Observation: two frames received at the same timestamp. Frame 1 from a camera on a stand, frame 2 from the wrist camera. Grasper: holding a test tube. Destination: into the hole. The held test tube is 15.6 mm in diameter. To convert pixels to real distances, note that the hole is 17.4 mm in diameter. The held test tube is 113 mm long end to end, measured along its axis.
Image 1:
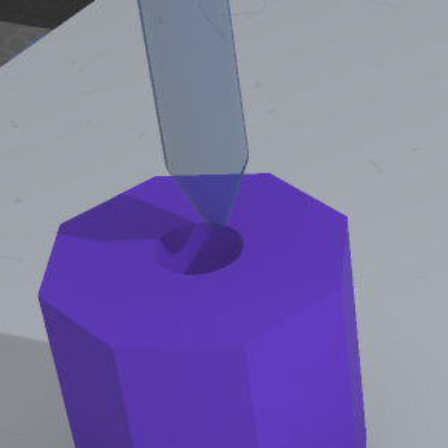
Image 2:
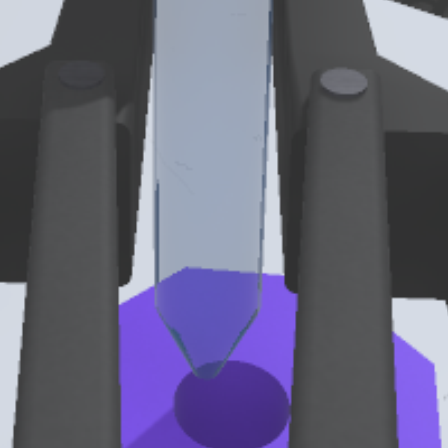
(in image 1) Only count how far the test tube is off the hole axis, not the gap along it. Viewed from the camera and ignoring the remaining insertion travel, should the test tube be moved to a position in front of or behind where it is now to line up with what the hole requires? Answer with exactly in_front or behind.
in_front
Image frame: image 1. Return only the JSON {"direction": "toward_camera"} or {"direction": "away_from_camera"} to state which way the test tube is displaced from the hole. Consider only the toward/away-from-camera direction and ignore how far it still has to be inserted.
{"direction": "away_from_camera"}
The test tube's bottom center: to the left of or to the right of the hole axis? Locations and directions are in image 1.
Right
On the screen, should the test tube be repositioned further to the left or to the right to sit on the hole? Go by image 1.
It should be repositioned further to the left.
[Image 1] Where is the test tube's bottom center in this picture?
(216, 222)
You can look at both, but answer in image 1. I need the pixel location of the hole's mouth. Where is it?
(198, 248)
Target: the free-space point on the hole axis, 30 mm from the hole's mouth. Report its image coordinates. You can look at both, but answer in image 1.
(175, 109)
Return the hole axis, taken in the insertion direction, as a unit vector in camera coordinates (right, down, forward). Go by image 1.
[0.03, 0.75, 0.67]
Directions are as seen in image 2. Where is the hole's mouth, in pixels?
(231, 405)
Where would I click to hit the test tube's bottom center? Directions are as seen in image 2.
(205, 369)
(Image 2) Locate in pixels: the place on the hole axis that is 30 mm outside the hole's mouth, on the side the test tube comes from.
(236, 249)
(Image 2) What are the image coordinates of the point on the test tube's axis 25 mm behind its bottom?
(208, 240)
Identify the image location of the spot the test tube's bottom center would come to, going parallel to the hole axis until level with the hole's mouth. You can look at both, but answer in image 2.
(205, 384)
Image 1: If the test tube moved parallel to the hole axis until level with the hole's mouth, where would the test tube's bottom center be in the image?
(218, 235)
